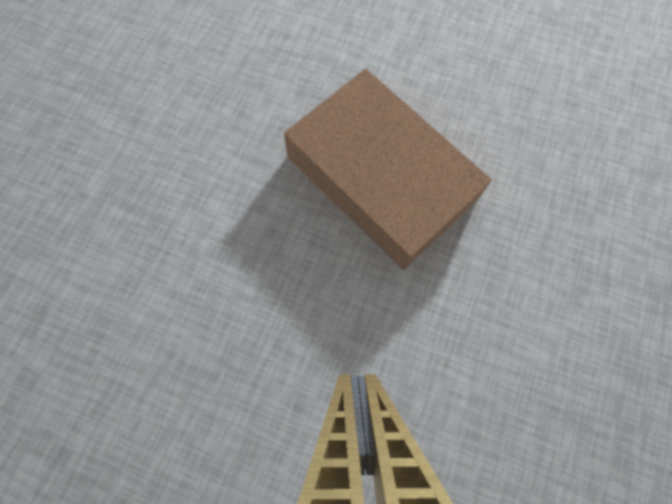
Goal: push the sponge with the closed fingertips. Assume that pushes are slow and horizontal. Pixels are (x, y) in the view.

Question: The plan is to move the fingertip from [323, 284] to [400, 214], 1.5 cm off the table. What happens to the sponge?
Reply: It slides, and turns counterclockwise by about 15° (seen from above).
